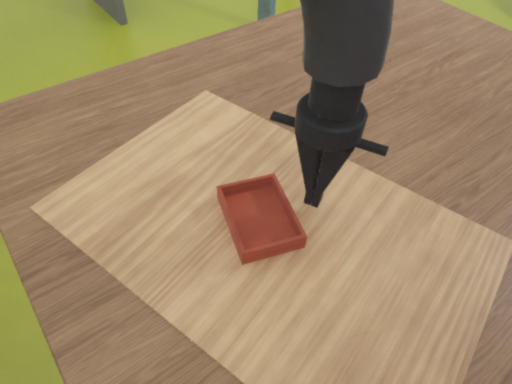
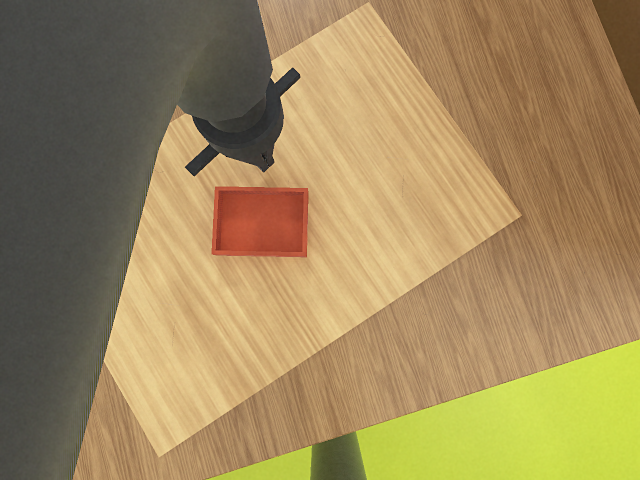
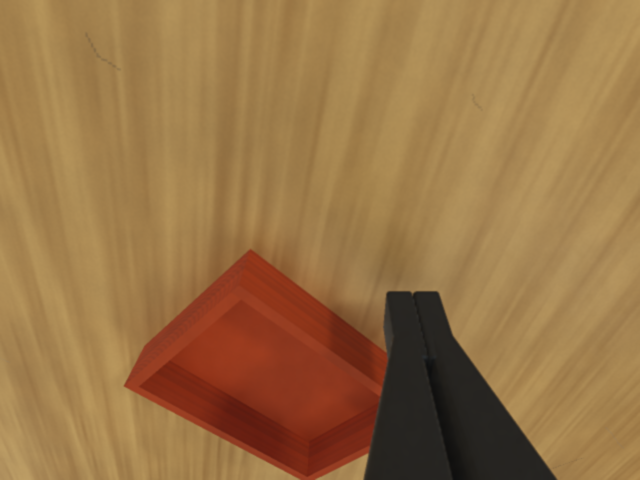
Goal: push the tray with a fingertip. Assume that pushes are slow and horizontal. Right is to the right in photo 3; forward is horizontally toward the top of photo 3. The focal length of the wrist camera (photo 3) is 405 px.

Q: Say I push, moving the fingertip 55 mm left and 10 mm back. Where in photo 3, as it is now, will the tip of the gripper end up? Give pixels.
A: (244, 327)

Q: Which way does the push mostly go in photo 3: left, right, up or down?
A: left

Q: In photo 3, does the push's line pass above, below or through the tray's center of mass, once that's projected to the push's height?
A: Above it

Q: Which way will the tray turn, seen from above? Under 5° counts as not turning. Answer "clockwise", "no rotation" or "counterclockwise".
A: counterclockwise

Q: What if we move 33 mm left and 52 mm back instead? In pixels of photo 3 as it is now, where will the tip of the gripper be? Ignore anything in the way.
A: (311, 405)

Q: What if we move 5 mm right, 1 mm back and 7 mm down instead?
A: (420, 297)
